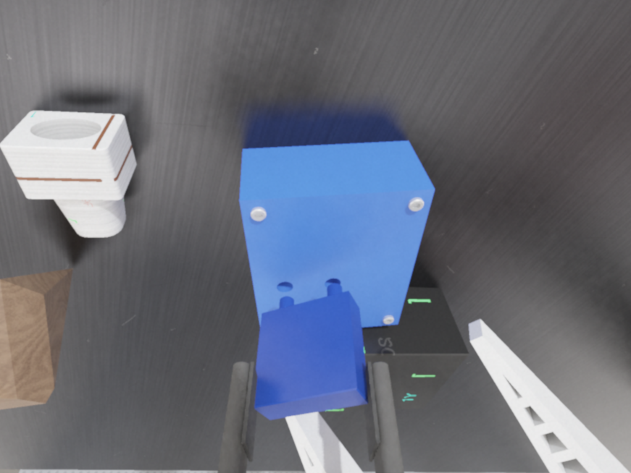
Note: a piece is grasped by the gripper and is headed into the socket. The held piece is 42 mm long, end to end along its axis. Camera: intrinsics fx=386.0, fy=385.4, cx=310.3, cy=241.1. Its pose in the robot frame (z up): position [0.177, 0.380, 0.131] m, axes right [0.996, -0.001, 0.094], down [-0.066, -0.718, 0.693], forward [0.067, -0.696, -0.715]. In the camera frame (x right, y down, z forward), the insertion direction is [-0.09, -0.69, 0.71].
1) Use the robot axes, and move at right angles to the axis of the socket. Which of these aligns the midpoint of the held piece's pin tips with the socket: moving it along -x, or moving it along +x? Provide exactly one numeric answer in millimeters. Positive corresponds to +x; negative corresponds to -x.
+0.3

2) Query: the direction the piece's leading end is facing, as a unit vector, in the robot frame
[0.09, 0.03, -1.00]

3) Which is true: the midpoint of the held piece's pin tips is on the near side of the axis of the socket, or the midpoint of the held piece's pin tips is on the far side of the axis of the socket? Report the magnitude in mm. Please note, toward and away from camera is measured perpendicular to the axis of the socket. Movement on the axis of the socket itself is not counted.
6.7 mm to the near side

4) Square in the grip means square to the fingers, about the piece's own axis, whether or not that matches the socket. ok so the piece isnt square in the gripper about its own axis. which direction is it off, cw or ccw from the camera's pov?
ccw

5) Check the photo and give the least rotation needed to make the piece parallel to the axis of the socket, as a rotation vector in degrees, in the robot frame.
[-2, 5, 0]

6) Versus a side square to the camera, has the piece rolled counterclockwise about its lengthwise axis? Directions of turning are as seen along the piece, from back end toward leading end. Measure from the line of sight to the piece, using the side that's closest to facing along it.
Yes

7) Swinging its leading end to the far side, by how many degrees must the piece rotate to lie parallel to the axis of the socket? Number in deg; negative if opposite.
+1

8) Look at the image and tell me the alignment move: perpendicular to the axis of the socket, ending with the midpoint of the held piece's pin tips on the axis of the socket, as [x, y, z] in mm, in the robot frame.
[0.3, -6.7, 0.0]

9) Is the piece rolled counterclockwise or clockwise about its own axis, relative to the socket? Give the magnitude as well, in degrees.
24° counterclockwise

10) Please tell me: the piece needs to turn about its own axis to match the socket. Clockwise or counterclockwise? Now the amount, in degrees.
24° clockwise

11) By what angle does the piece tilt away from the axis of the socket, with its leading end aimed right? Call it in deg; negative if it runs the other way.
+5
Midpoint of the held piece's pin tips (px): (310, 293)
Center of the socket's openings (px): (308, 285)
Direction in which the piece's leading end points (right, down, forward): [0.00, -0.72, 0.70]
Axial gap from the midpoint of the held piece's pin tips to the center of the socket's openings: 9.4 mm
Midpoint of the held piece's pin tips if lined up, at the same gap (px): (311, 304)
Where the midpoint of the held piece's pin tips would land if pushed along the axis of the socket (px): (308, 274)
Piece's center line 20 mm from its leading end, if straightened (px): (315, 340)
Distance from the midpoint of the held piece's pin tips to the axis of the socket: 6.7 mm
